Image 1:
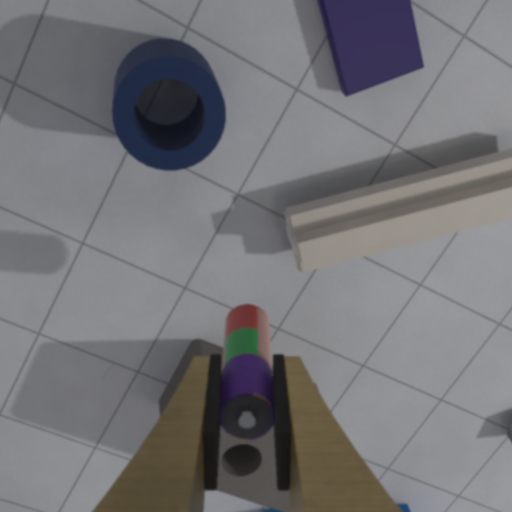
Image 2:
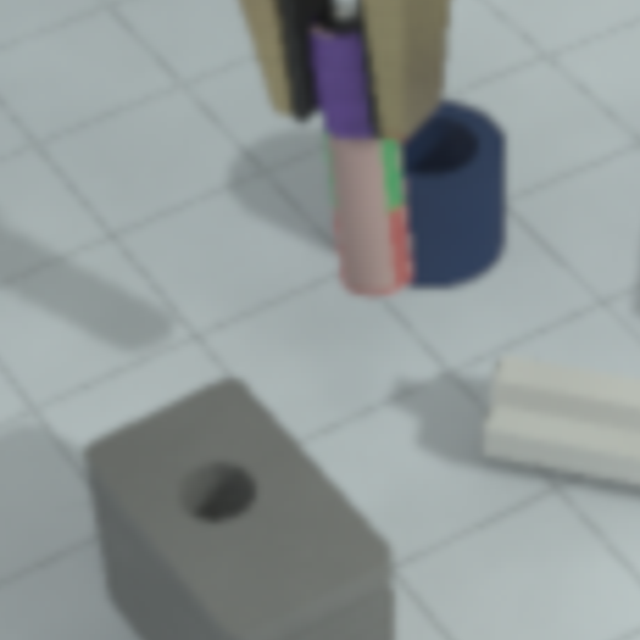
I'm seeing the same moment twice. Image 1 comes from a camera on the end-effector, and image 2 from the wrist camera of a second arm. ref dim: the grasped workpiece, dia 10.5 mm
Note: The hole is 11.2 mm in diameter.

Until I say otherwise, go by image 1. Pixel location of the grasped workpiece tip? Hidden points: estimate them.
[247, 323]

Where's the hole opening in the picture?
[241, 460]

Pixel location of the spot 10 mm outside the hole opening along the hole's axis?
[246, 484]

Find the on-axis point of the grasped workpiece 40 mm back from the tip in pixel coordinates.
[247, 407]

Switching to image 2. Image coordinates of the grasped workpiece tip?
[376, 278]

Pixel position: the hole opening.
[216, 491]

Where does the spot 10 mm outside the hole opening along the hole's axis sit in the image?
[211, 442]

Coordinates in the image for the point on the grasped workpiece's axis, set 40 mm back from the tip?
[350, 42]

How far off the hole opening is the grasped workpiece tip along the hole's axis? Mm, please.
4.1 mm

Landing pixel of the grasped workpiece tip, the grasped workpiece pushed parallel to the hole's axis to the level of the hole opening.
[377, 298]

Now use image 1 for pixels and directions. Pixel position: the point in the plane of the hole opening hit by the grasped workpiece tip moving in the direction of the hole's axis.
[244, 315]

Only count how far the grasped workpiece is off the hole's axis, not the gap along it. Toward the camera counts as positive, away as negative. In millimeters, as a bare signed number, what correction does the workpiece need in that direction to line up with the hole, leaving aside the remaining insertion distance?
-43.6

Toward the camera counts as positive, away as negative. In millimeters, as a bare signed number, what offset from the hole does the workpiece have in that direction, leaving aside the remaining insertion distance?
43.6

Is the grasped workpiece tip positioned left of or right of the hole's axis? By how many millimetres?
Right, 8.8 mm

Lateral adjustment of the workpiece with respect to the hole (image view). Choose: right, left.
Left

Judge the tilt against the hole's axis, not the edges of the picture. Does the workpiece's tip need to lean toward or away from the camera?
It needs to lean toward the camera.

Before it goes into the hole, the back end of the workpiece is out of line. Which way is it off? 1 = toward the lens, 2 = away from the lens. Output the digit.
1

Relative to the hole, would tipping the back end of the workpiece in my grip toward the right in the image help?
Yes

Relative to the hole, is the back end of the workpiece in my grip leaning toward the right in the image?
No

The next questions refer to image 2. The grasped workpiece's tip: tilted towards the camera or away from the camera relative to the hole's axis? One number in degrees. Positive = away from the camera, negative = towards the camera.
-8.8

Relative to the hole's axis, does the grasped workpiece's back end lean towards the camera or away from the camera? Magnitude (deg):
Away, 8.8°
